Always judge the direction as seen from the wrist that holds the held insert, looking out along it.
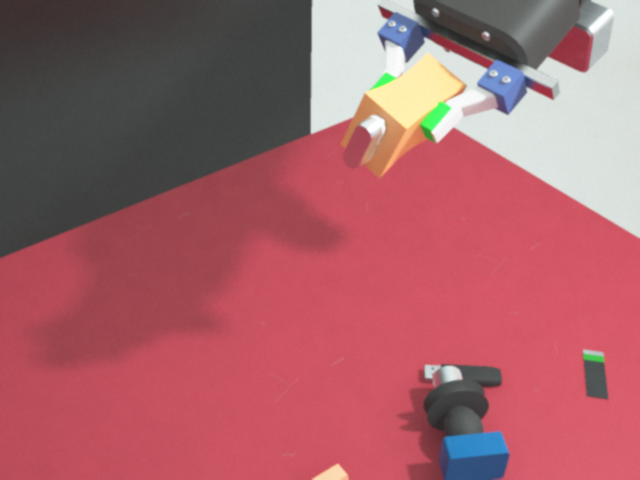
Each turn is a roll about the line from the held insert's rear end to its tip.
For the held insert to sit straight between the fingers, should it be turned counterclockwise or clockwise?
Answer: clockwise
